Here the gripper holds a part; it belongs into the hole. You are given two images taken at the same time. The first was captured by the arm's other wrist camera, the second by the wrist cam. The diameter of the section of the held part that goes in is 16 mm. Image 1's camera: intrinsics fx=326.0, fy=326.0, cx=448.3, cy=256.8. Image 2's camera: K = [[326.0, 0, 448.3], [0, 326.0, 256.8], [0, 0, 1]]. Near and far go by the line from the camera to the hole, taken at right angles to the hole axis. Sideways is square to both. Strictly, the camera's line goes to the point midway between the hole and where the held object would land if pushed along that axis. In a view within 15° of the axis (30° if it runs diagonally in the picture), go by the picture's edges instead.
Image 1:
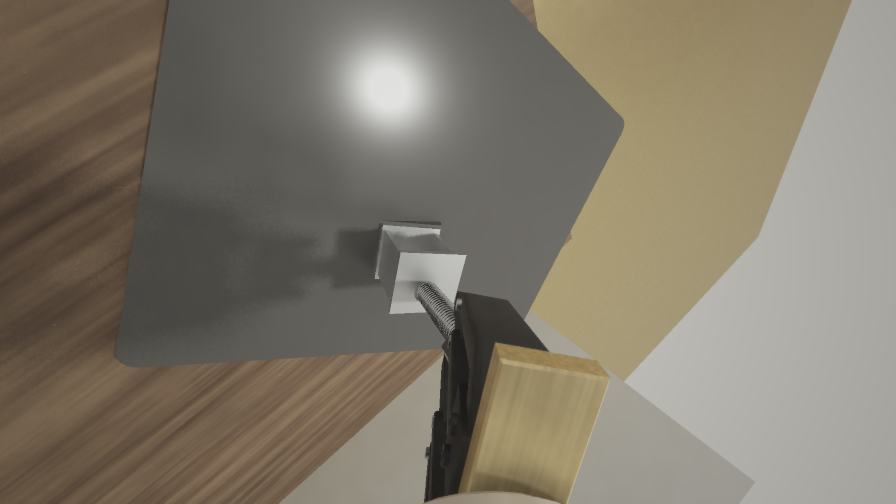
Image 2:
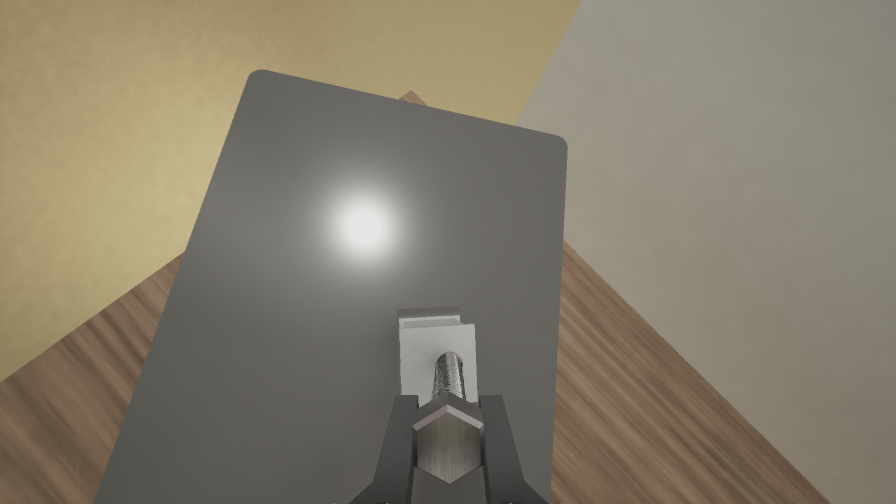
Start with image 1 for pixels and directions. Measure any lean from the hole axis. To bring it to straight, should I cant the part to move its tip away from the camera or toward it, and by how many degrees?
Tip toward the camera, 10.0°
